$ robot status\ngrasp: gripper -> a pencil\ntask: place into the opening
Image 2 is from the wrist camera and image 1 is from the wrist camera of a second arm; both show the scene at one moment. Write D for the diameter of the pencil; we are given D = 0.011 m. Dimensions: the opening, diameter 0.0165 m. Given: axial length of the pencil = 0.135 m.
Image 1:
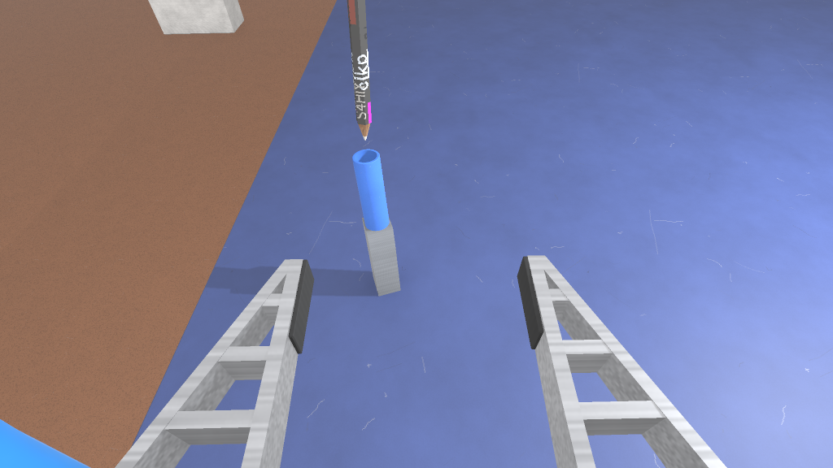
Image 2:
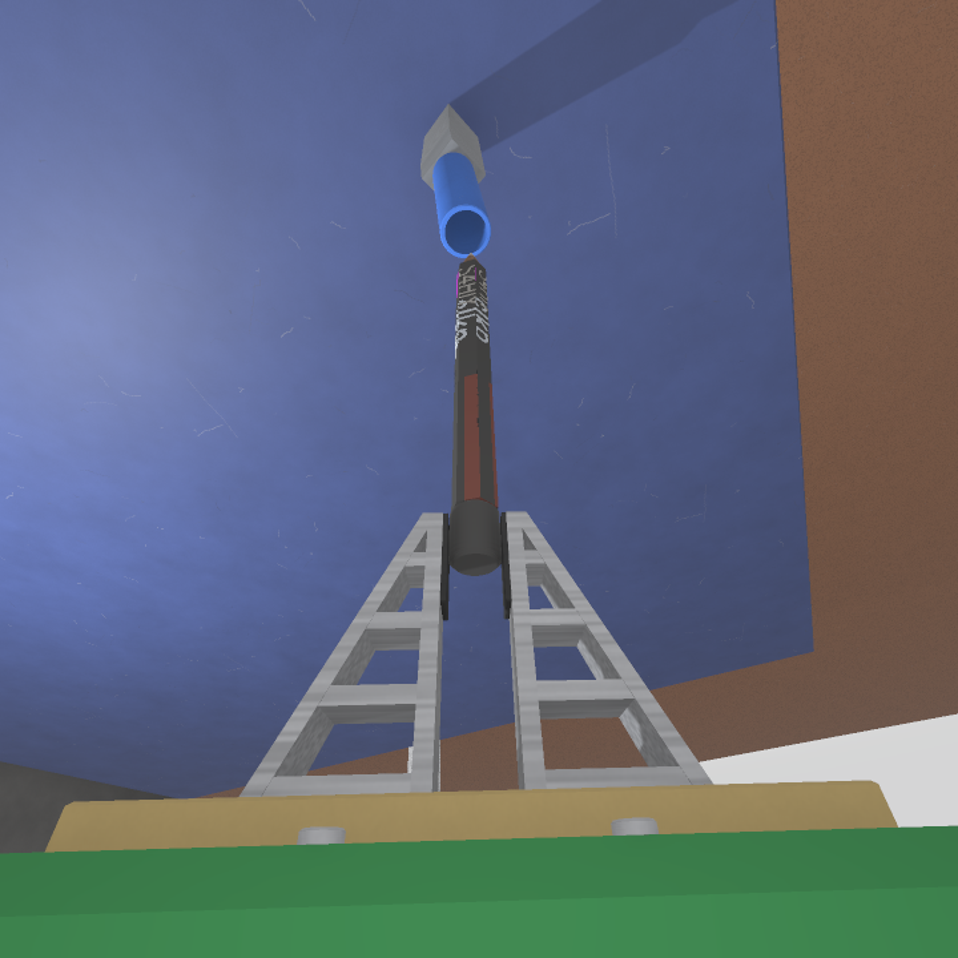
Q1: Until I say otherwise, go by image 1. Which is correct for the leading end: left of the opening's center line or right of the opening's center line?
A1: right

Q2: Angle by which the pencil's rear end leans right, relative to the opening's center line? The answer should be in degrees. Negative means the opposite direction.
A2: 5

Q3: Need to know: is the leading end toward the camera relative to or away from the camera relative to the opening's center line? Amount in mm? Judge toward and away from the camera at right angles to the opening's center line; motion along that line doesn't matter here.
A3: 3 mm away

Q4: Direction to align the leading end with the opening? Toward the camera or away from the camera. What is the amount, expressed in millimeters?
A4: 3 mm toward

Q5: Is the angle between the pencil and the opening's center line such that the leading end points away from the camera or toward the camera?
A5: away

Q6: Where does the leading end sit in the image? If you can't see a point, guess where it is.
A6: (365, 139)

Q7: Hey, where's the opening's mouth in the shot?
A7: (365, 156)

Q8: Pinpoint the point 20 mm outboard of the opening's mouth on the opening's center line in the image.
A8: (361, 131)

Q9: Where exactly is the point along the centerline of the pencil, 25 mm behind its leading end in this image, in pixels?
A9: (363, 107)

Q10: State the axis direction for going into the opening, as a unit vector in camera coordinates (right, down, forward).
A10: [0.05, 0.74, 0.67]

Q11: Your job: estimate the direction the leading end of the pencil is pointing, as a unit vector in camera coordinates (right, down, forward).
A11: [-0.04, 0.72, 0.69]

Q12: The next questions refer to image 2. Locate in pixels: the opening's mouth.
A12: (465, 232)

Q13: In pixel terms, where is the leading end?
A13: (470, 254)

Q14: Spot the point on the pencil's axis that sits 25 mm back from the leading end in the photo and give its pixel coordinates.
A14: (471, 288)

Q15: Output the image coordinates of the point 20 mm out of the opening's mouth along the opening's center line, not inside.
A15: (470, 255)

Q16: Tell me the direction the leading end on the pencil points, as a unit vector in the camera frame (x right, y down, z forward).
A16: [-0.02, -0.77, 0.64]

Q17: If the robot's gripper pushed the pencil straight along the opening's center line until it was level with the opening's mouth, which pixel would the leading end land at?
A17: (468, 241)

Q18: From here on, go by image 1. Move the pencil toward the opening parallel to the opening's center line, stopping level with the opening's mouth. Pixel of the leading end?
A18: (367, 153)
